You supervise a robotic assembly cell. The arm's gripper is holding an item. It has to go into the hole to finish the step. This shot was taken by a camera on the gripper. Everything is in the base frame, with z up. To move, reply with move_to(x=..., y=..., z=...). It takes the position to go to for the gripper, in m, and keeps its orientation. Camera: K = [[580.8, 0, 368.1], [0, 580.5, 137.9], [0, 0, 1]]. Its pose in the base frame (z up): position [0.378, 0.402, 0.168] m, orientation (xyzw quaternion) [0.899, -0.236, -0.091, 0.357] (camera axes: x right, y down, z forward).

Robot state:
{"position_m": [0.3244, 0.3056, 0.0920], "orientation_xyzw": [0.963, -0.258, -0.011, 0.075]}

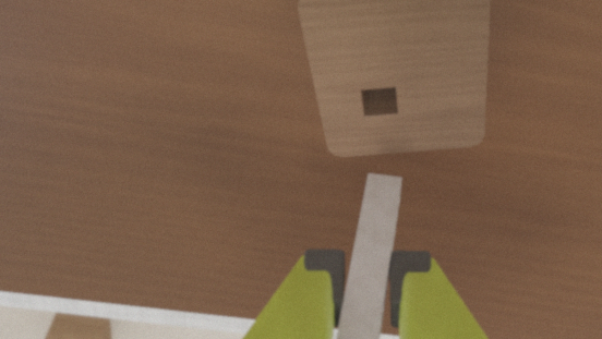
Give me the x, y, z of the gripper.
[0.3244, 0.3056, 0.0920]
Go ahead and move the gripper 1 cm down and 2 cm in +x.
move_to(x=0.3444, y=0.3056, z=0.0820)
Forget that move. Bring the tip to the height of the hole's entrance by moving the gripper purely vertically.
move_to(x=0.3244, y=0.3056, z=0.0675)
